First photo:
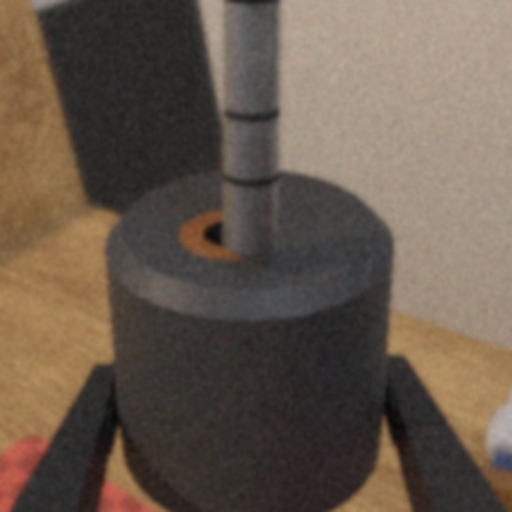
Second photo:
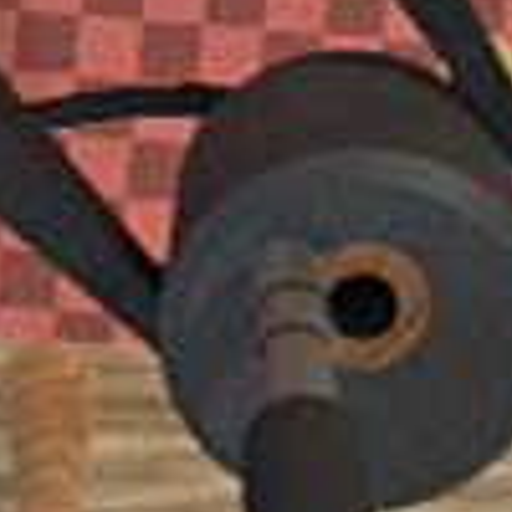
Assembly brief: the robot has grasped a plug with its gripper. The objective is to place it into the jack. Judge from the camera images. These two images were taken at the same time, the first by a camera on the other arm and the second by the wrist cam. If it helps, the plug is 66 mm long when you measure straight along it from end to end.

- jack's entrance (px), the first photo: (229, 233)
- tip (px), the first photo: (250, 249)
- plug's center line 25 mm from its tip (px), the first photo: (252, 37)
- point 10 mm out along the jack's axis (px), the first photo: (228, 161)
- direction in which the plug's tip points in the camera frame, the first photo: [-0.01, 0.95, 0.32]
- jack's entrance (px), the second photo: (362, 306)
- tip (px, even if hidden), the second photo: (287, 265)
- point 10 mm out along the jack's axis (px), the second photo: (367, 355)
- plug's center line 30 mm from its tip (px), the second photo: (302, 448)
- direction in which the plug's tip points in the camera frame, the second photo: [-0.05, -0.35, 0.93]
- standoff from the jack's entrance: 0.002 m
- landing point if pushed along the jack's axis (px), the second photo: (286, 255)
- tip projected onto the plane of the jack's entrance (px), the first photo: (250, 267)
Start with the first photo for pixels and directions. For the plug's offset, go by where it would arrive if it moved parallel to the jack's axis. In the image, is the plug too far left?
No
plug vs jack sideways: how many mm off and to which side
3 mm, right
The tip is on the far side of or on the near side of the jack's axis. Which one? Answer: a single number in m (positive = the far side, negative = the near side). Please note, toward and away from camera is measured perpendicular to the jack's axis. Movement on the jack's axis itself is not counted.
-0.008
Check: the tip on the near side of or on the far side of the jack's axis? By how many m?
near side, 0.008 m
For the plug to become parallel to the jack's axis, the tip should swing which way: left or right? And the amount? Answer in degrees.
right, 1°
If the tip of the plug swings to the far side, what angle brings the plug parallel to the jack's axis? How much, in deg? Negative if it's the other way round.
+4
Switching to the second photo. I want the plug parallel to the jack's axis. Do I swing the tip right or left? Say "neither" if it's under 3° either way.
neither
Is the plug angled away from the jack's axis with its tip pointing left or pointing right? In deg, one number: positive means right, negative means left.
-1
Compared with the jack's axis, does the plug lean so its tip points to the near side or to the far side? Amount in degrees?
near side, 4°
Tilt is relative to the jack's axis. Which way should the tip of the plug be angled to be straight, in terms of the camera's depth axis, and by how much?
Away from the camera, 4°
